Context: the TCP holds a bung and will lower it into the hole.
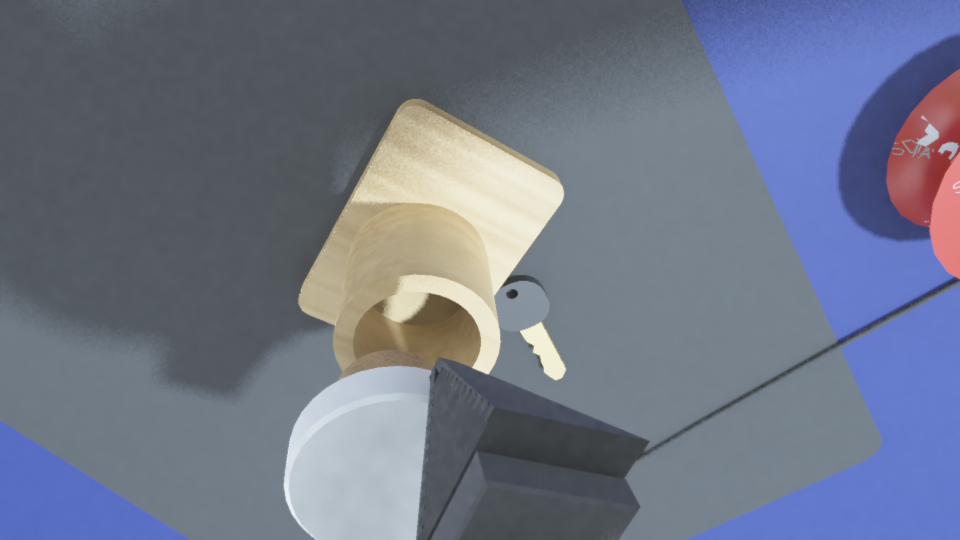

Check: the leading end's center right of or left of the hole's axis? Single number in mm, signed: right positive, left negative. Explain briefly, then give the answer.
Leading end at x=389, y=395, hole at x=417, y=344
Gap along the axis ≈ 8.9 mm
Pushed straight in, it lands at x=390, y=372
Its miss has a component of 25.8 px left
Scale that way ≈ 3.82 px/mm
Offset = 25.8 / 3.82 = 6.8 mm
Final answer: -6.8
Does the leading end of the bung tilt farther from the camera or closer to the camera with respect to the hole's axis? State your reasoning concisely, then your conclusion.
If it were straight, the bung would be seen about 43° from end-on
It's seen about 36° from end-on
Its back end leans 43 - 36 = 7° closer to the camera, so its leading end points farther from the camera
Final answer: Farther
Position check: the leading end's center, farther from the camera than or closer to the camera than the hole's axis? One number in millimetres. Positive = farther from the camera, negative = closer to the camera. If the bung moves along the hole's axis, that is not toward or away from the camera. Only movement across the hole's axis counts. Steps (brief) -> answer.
Leading end at x=389, y=395, hole at x=417, y=344
Gap along the axis ≈ 8.9 mm
Pushed straight in, it lands at x=390, y=372
Its miss has a component of 28.5 px farther from the camera
Scale that way ≈ 2.94 px/mm
Offset = 28.5 / 2.94 = 9.7 mm
Final answer: 9.7
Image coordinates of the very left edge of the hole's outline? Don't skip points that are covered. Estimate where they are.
x=352, y=343
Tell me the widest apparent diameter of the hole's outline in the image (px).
128 px
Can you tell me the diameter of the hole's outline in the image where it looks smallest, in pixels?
100 px
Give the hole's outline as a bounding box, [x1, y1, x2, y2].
[352, 292, 480, 392]
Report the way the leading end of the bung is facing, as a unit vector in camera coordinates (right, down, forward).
[-0.16, -0.42, 0.89]
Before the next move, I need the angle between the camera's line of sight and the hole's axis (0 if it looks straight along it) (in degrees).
39°
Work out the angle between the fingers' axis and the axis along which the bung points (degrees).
3°
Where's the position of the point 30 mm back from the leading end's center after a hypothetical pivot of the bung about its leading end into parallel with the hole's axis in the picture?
x=382, y=492
